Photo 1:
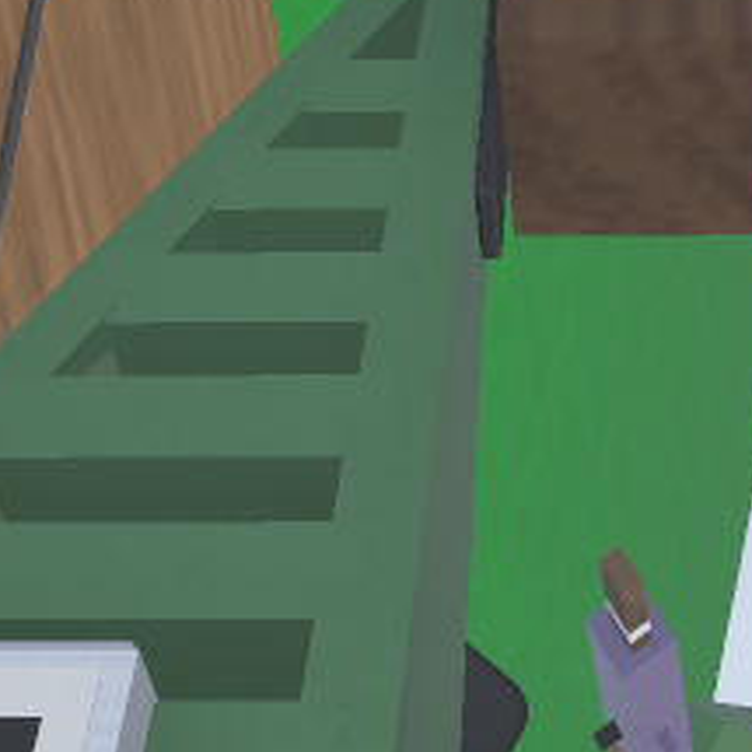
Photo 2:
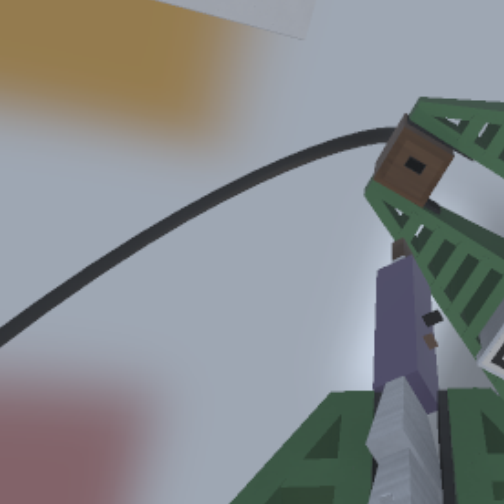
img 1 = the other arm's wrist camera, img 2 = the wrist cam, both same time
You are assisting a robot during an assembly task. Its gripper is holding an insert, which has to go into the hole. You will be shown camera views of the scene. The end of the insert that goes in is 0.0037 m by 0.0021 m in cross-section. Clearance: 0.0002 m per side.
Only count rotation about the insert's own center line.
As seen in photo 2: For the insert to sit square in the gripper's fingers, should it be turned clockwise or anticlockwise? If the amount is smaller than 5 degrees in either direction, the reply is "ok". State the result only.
Clockwise

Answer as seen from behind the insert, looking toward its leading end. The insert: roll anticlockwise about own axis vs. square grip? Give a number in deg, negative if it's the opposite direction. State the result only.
25

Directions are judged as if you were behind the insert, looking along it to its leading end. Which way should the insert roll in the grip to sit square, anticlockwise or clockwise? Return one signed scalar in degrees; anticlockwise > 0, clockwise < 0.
-25

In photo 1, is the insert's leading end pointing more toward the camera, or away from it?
Toward

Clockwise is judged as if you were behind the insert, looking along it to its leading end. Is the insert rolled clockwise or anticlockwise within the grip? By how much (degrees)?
25 degrees anticlockwise
